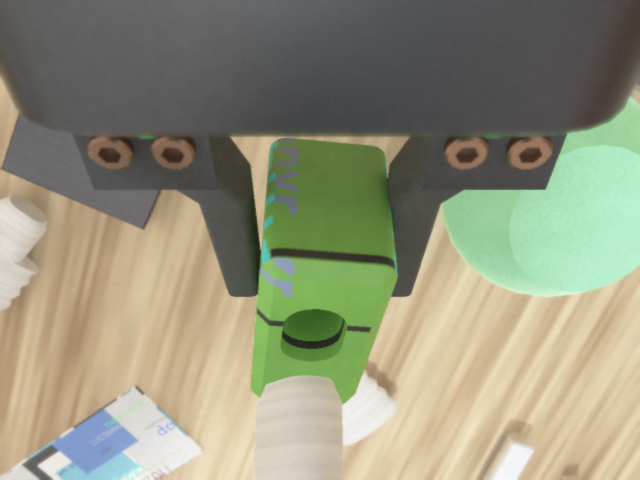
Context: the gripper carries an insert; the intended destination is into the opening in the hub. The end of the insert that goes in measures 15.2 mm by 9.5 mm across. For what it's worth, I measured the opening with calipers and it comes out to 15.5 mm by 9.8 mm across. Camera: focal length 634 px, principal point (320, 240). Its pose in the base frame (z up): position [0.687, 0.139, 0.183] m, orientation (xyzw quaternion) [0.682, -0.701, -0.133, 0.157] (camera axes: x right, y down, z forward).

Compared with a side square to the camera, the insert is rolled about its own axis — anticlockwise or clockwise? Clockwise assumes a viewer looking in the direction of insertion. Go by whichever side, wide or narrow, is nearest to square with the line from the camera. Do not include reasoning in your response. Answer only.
Clockwise
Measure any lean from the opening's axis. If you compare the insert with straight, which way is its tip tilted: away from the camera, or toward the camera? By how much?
Toward the camera, 15 degrees
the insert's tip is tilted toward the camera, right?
yes
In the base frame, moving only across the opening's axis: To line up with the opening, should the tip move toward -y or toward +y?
-y
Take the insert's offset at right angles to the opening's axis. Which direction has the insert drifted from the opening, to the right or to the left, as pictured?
It has drifted to the left.
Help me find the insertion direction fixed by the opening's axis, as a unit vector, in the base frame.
[0.44, -0.04, -0.90]
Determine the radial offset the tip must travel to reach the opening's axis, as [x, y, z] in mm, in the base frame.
[1.0, -2.2, 0.6]
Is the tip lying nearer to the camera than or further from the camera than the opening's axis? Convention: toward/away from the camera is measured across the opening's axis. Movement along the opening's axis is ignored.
Further
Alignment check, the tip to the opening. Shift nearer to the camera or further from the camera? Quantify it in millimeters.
Nearer, 1 mm
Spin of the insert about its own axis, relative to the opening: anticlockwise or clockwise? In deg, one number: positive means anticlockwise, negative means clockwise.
-29
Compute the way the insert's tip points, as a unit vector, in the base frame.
[0.66, -0.04, -0.75]
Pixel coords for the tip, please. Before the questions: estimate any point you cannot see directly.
(298, 384)
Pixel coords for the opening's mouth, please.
(312, 336)
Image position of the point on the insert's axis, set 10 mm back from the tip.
(297, 454)
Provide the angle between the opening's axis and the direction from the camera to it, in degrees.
58°
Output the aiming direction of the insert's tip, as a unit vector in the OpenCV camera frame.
[-0.01, -0.91, 0.42]
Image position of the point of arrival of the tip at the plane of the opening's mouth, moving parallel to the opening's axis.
(299, 340)
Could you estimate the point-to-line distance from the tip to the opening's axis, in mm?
2 mm
